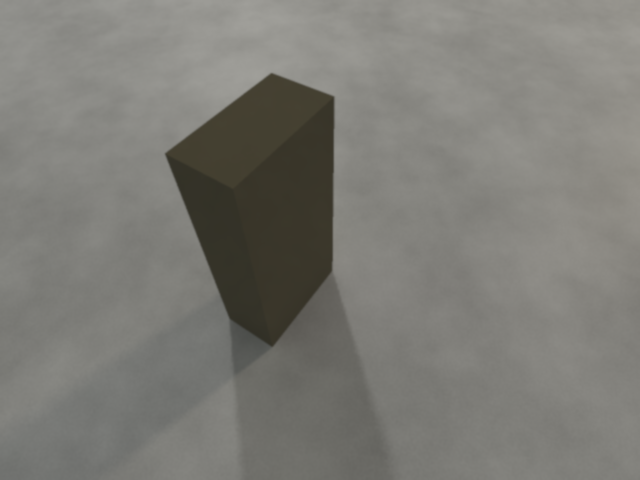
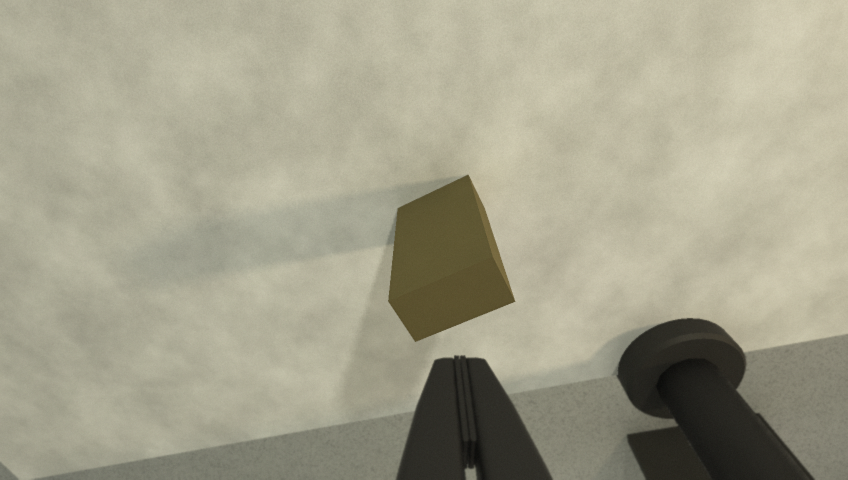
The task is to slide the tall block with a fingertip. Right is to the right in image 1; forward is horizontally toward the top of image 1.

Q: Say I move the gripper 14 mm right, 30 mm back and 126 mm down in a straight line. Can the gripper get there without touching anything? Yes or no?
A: No
